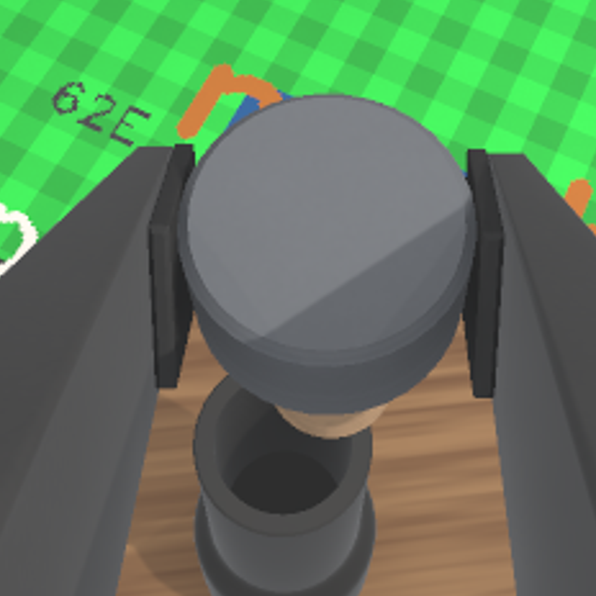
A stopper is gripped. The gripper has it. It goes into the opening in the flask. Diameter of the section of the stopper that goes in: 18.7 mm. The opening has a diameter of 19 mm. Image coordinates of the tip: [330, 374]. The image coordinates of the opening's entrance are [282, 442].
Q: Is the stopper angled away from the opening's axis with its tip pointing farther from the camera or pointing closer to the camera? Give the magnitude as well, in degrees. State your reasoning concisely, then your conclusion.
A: Tip at [330, 374]
30 mm back along its center line: [327, 268]
If it were straight, that would be at [338, 271]
The difference has a component of 3.1 px farther from the camera
At about 9.95 px/mm, that's 3.1 / 9.95 = 0.3 mm
Its tail end leans asin(0.3 / 30) = 1° that way, so its tip points closer to the camera
So: 1° closer
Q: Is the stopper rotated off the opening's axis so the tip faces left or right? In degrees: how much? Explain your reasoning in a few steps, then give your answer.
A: Tip at [330, 374]
30 mm back along its center line: [327, 268]
If it were straight, that would be at [338, 271]
The difference has a component of 11.0 px left
At about 10.63 px/mm, that's 11.0 / 10.63 = 1.0 mm
Its tail end leans asin(1.0 / 30) = 2° that way, so its tip points right
So: 2° right
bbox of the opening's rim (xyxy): [213, 373, 352, 514]
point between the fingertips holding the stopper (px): [329, 220]
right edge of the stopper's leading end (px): [394, 375]
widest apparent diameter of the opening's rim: 141 px
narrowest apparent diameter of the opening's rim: 138 px
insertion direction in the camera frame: [-0.01, 0.54, 0.84]
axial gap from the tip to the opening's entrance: 32.4 mm
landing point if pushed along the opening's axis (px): [324, 451]
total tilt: 2°
